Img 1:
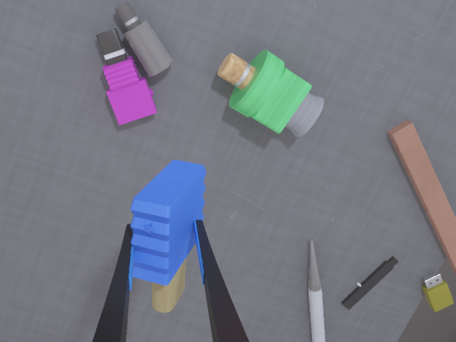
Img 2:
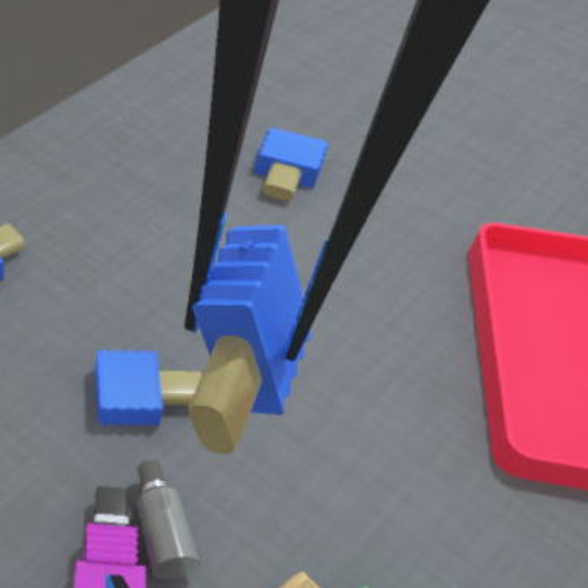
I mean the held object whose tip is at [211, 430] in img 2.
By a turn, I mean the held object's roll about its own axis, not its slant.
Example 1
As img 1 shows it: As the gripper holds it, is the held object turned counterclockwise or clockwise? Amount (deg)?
24.9° clockwise

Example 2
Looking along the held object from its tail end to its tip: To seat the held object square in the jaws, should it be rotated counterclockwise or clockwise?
Counterclockwise

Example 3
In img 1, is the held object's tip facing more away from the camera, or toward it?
Away
